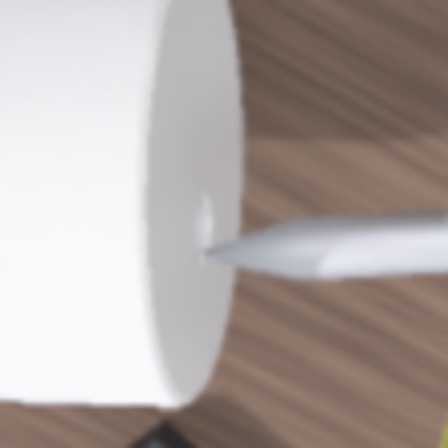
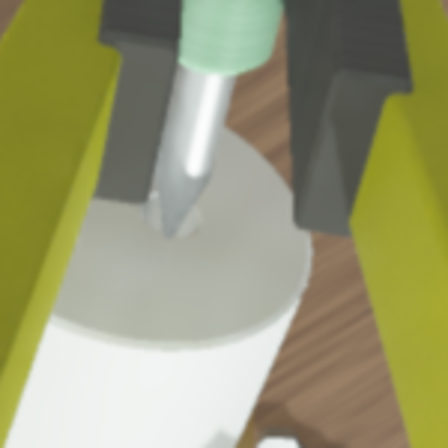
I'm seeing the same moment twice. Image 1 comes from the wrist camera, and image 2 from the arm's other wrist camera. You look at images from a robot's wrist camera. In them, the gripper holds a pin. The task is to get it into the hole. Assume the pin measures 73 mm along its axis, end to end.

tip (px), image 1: [205, 254]
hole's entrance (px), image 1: [203, 229]
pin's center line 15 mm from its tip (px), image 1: [360, 245]
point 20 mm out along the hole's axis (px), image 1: [405, 236]
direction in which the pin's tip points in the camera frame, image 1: [-1.00, 0.06, 0.03]
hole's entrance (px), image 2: [170, 213]
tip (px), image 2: [168, 236]
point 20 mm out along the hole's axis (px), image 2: [224, 70]
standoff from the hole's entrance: 1.4 mm
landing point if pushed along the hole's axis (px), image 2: [164, 246]
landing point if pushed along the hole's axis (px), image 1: [191, 254]
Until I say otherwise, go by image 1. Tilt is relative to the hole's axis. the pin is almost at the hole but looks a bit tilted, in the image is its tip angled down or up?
its tip is angled down.
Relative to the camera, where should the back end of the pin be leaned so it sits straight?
Away from the camera
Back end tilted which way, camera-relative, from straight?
Toward the camera.
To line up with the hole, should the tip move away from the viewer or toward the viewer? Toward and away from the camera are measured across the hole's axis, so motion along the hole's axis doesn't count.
away
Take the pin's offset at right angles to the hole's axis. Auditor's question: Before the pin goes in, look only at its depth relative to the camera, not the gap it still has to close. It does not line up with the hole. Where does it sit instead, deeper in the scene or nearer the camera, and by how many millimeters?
Nearer the camera, 5.1 mm
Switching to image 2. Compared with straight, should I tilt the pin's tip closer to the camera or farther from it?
Closer to the camera.
